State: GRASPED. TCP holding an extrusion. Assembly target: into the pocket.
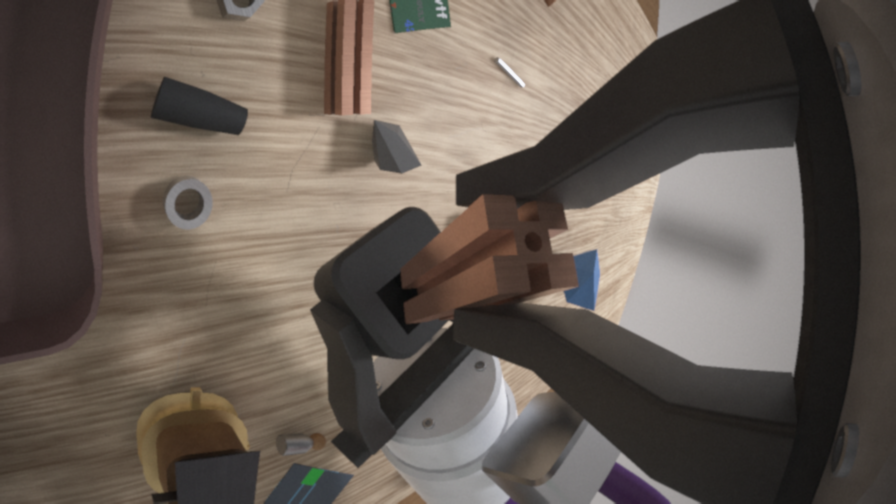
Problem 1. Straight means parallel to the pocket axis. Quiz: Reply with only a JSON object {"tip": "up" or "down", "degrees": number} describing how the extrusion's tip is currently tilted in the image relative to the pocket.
{"tip": "down", "degrees": 5}
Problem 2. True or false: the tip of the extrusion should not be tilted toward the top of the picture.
False
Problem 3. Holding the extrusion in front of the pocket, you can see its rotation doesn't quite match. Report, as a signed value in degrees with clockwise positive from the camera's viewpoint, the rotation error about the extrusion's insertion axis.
+35 degrees
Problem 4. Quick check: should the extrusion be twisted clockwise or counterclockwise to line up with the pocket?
counterclockwise
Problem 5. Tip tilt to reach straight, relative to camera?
11° toward the camera.
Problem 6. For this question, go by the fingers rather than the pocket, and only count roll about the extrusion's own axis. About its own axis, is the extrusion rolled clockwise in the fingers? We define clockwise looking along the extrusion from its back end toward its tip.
no
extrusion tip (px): [429, 294]
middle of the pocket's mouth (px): [410, 297]
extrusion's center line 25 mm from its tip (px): [465, 276]
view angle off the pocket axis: 27°
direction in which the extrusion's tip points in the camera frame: [-0.32, 0.26, 0.91]
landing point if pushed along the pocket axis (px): [410, 297]
